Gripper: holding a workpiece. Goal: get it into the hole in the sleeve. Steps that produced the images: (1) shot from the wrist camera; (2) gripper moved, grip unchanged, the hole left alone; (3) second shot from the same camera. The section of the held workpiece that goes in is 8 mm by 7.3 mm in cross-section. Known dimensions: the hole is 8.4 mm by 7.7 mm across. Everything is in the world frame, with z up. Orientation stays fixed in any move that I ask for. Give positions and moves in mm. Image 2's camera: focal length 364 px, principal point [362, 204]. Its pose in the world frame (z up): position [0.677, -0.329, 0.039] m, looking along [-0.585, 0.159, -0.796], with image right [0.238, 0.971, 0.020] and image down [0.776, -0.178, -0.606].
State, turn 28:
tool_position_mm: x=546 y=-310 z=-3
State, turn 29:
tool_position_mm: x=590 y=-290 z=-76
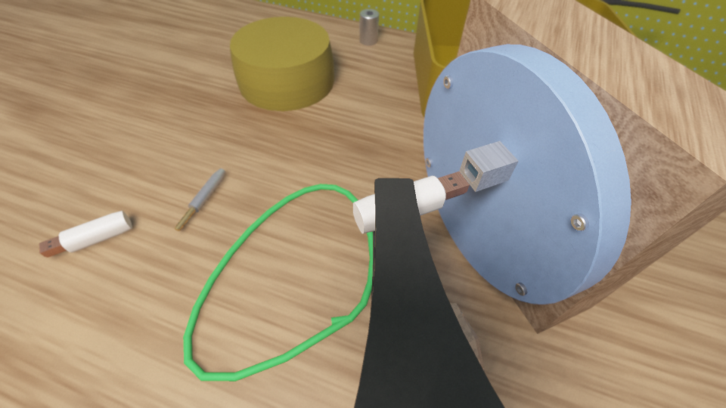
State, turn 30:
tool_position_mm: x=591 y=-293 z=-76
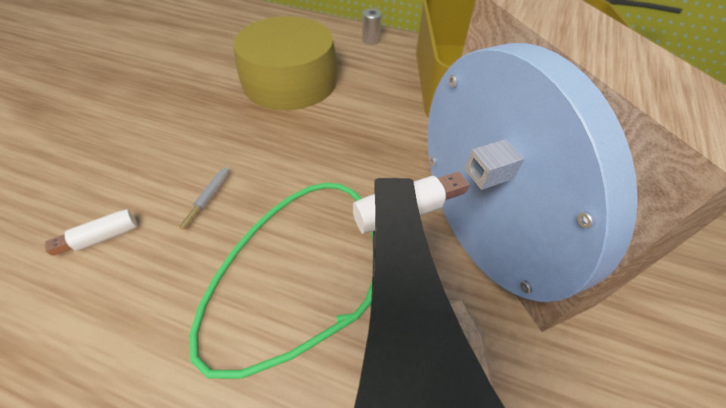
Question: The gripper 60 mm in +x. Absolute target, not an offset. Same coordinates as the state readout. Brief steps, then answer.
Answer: Now at x=591 y=-293 z=-76
Move by x=60 y=0 z=0
x: 591 + 60 = 651
y: -293 + 0 = -293
z: -76 + 0 = -76
Answer: x=651 y=-293 z=-76
